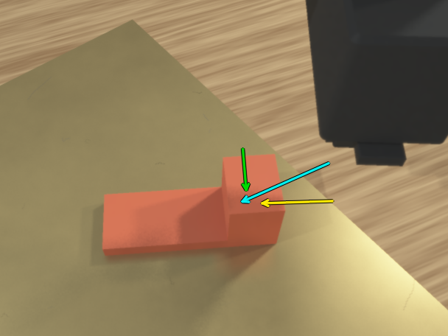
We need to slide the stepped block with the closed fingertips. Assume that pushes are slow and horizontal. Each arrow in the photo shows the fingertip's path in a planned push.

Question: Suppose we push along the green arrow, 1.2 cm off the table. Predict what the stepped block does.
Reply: It slides, and turns clockwise by about 25° (seen from above).
